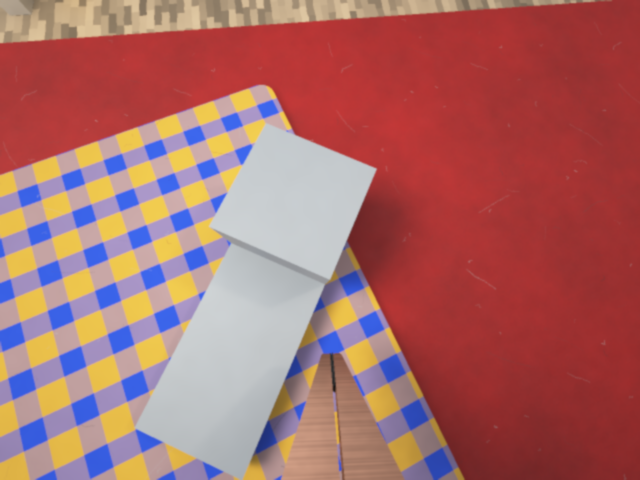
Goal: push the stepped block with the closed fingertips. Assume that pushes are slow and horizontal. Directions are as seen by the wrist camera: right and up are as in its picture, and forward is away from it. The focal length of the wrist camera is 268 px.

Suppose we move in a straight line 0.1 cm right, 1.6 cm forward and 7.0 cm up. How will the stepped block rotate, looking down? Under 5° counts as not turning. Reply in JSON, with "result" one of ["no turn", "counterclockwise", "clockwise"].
{"result": "counterclockwise"}

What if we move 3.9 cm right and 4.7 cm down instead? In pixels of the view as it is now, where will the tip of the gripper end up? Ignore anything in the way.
(418, 461)

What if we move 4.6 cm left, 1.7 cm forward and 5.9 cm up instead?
(239, 225)
